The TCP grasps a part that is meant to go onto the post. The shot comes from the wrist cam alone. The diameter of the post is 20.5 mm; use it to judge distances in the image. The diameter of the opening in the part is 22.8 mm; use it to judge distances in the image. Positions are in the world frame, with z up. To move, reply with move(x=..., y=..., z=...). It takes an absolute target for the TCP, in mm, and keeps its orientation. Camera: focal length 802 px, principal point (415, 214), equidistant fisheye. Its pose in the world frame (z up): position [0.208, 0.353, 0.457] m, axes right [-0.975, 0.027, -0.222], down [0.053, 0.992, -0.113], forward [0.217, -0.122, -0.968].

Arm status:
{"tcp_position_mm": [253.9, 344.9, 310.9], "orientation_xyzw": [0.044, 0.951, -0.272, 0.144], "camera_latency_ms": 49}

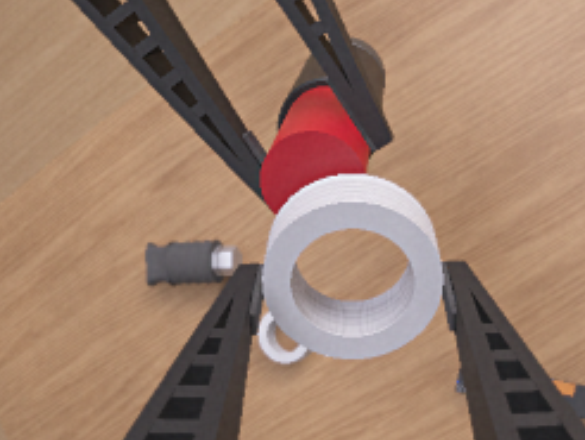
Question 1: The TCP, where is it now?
[253.9, 344.9, 310.9]
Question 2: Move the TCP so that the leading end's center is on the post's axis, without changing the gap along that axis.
move(x=259.1, y=332.4, z=319.3)
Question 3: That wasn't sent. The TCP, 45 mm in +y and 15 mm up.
move(x=253.9, y=389.9, z=325.9)
